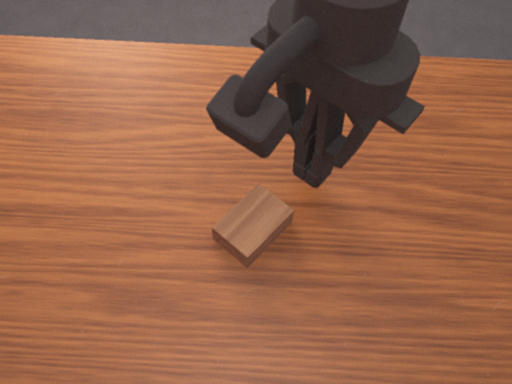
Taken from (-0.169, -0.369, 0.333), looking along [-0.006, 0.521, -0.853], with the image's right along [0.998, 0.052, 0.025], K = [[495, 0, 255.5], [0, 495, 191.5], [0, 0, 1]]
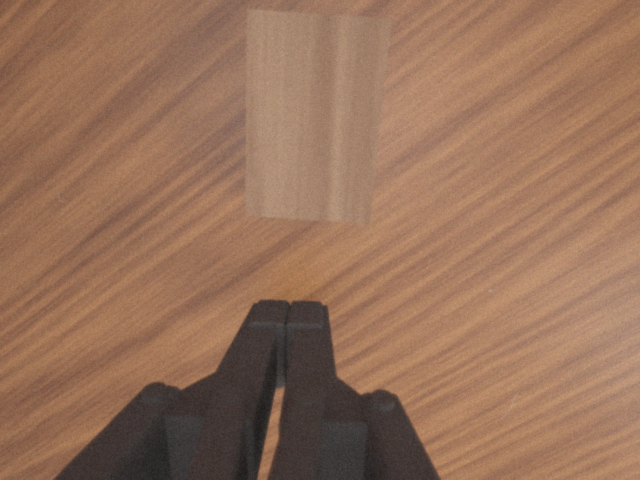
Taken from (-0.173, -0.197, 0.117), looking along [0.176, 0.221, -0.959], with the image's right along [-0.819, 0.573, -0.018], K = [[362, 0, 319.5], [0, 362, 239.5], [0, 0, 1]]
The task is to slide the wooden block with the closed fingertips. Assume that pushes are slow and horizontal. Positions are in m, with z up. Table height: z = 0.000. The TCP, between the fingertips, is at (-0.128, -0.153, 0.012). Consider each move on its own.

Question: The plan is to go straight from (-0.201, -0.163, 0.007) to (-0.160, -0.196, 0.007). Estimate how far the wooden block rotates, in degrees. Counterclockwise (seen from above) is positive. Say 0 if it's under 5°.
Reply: -28

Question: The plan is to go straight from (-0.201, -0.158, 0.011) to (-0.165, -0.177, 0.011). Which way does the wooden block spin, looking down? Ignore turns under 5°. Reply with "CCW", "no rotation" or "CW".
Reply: CW

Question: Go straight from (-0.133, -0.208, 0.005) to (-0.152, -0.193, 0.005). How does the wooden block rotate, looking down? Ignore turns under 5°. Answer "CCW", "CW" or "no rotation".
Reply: CCW

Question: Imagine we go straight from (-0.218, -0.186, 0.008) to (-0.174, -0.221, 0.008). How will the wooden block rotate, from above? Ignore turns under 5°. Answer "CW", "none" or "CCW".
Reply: CCW

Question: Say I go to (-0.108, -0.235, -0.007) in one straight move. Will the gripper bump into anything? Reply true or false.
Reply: true
